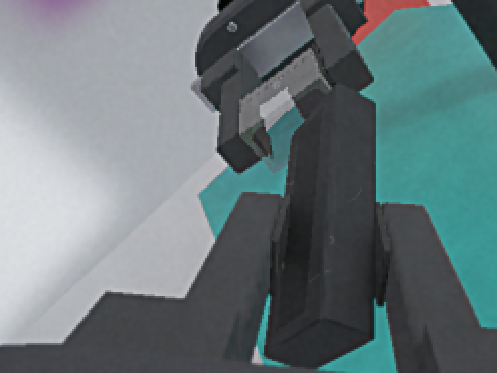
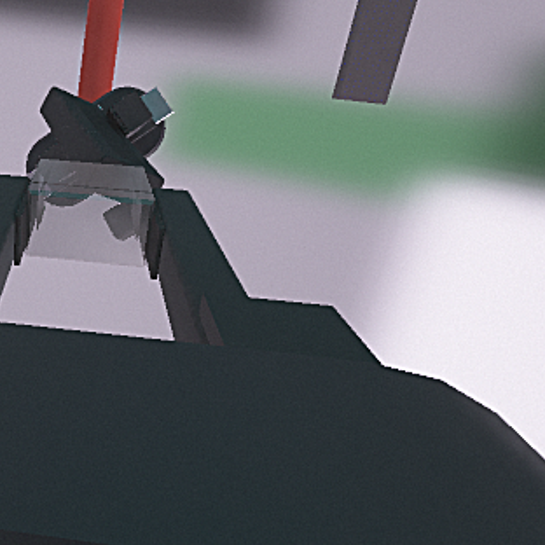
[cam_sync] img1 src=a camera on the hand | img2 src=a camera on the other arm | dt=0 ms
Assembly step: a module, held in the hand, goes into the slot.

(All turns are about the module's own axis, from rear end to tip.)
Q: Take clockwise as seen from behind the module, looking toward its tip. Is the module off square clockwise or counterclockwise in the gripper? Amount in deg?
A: Clockwise, 30°

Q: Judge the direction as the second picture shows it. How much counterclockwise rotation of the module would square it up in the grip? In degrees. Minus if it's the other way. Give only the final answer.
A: -30

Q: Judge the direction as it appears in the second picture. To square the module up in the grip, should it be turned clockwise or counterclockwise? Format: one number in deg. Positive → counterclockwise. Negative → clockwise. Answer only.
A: -30

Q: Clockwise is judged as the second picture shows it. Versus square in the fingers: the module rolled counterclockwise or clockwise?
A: Counterclockwise
